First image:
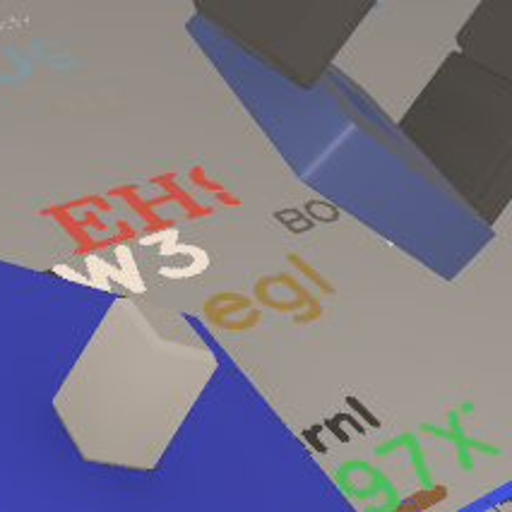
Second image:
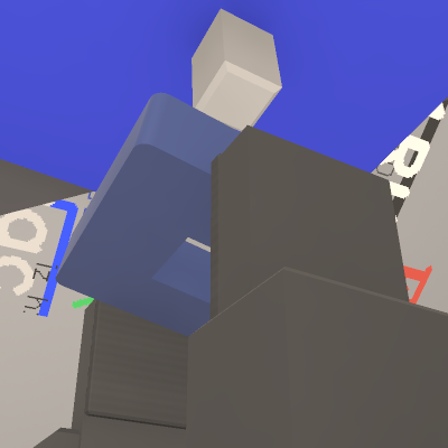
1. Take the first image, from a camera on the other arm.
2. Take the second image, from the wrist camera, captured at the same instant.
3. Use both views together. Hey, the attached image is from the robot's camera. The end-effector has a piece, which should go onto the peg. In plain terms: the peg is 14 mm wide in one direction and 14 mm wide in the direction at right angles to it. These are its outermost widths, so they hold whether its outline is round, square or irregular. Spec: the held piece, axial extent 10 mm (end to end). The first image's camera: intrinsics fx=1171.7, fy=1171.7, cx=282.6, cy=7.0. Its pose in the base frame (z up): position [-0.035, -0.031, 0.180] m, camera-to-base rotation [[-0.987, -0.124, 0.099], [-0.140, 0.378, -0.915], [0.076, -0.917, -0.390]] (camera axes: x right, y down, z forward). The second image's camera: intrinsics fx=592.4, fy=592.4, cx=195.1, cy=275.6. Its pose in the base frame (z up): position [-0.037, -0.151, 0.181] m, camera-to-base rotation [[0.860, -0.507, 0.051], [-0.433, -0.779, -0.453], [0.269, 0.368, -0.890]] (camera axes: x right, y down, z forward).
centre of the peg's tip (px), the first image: (170, 324)
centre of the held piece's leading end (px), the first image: (315, 152)
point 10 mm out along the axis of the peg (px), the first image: (202, 273)
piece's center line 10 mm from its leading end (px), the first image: (358, 106)
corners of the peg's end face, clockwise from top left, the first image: (129, 297), (180, 312), (212, 352), (160, 338)
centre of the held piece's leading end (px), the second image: (217, 227)
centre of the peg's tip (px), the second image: (237, 103)
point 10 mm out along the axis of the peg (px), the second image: (240, 133)
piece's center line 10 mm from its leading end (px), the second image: (208, 274)
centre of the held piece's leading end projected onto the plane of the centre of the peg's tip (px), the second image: (210, 98)
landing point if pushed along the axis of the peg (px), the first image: (193, 347)
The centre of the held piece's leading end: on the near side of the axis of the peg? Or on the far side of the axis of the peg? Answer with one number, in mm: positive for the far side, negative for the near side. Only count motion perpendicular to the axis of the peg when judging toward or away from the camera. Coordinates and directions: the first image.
-3.0
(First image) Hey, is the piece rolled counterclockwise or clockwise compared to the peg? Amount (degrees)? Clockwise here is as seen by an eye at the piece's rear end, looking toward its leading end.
counterclockwise, 1 degree
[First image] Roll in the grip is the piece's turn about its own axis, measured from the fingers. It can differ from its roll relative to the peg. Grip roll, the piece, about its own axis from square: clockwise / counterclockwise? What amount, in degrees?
counterclockwise, 1 degree
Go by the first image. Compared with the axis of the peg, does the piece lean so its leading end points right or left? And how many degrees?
left, 12 degrees
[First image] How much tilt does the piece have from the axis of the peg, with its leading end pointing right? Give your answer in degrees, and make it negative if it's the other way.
-12
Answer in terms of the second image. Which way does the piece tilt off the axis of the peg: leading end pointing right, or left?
right
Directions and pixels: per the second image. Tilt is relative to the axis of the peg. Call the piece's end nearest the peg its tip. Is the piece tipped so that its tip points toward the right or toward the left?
Its tip points toward the right.
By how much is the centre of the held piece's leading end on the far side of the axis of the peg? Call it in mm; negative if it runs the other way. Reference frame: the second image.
-1.9
